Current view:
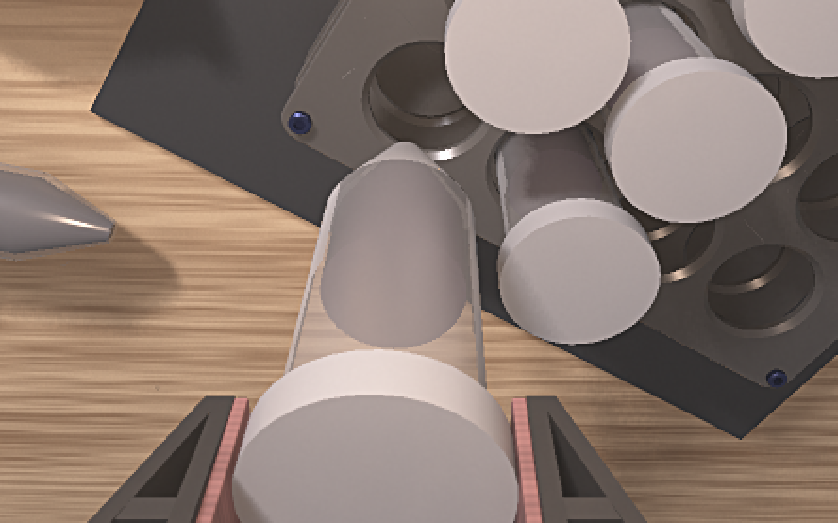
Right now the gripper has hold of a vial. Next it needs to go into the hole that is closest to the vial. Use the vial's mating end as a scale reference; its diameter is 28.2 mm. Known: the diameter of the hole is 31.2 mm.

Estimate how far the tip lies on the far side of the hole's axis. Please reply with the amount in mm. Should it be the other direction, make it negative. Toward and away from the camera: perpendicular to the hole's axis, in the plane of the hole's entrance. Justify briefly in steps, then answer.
Tip at (405, 155), hole at (429, 102)
Gap along the axis ≈ 28.5 mm
Pushed straight in, it lands at (410, 98)
Its miss has a component of 3.7 px toward the camera
Scale that way ≈ 3.51 px/mm
Offset = 3.7 / 3.51 = 1.1 mm
Final answer: -1.1
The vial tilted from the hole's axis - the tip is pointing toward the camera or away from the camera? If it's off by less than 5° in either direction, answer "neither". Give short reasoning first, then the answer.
Tip at (405, 155)
50 mm back along its center line: (391, 319)
If it were straight, that would be at (391, 320)
The difference has a component of 0.3 px toward the camera
At about 4.99 px/mm, that's 0.3 / 4.99 = 0.1 mm
Its rear end leans asin(0.1 / 50) = 0° that way
Final answer: neither
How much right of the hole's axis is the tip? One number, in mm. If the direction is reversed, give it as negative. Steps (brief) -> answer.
Tip at (405, 155), hole at (429, 102)
Gap along the axis ≈ 28.5 mm
Pushed straight in, it lands at (410, 98)
Its miss has a component of 19.4 px left
Scale that way ≈ 3.91 px/mm
Offset = 19.4 / 3.91 = 5.0 mm
Final answer: -5.0
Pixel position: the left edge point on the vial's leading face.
(389, 154)
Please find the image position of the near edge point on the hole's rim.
(432, 46)
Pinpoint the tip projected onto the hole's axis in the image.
(427, 160)
